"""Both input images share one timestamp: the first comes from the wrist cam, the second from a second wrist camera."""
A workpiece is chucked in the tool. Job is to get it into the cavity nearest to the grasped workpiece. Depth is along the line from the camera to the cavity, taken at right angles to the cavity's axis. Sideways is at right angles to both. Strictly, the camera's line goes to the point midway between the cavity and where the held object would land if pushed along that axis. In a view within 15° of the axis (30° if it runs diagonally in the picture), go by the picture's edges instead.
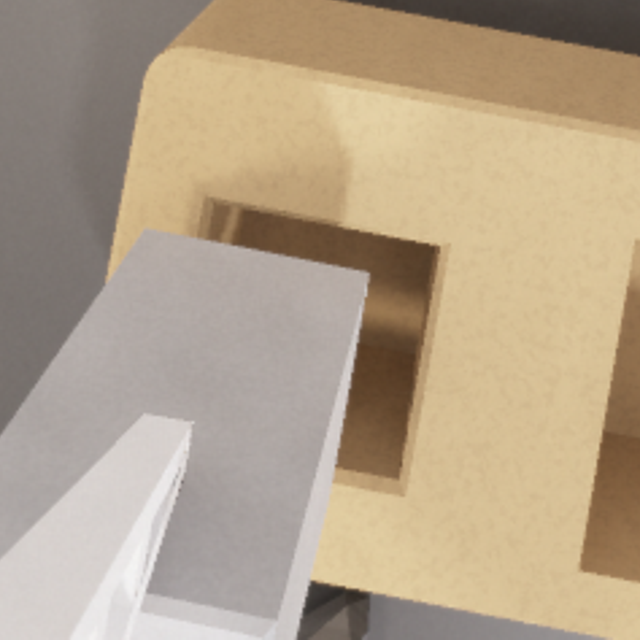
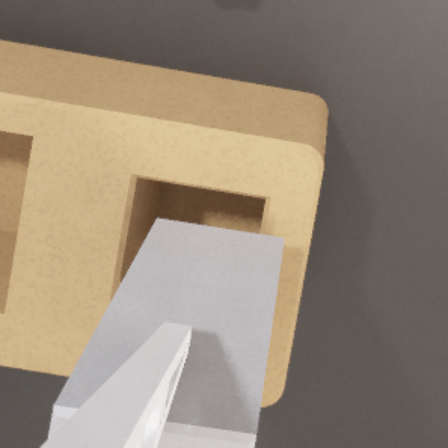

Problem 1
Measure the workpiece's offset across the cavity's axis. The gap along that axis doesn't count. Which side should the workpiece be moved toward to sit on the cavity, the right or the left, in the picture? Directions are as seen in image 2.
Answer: left
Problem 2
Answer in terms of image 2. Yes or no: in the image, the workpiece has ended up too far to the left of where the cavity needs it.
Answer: No
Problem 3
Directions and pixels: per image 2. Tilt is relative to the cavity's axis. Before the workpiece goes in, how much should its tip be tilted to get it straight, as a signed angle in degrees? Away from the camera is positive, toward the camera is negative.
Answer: -2°
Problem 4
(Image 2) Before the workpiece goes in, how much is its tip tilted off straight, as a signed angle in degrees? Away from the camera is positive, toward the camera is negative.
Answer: +2°
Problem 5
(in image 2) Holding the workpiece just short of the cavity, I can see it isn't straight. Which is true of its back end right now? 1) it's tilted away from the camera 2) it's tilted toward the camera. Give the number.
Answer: 2
